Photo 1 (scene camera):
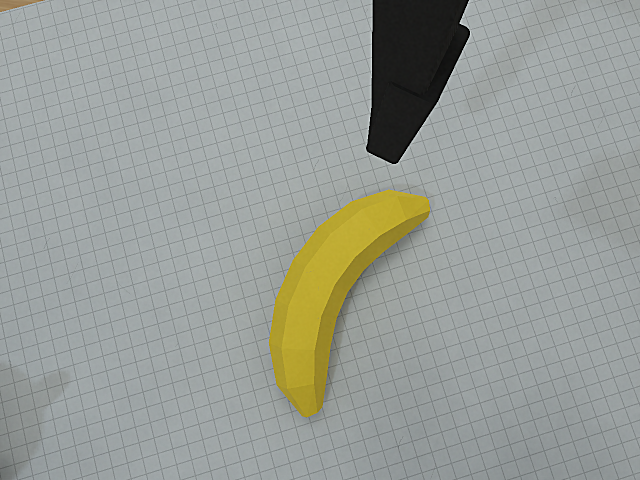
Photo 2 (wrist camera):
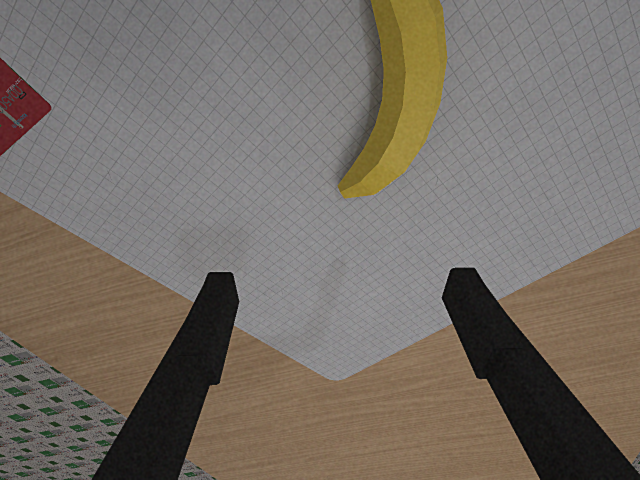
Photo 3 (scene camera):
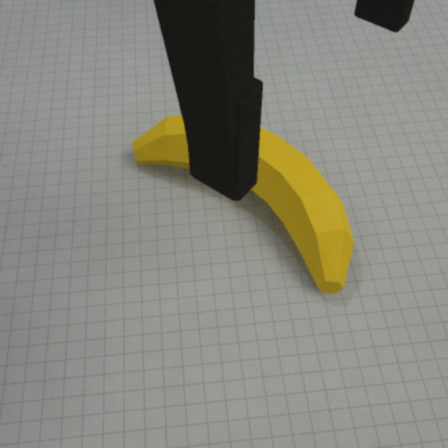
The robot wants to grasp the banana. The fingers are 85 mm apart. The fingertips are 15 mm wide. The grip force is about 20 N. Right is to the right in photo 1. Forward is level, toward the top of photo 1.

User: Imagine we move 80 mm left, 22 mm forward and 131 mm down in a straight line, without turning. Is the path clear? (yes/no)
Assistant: no
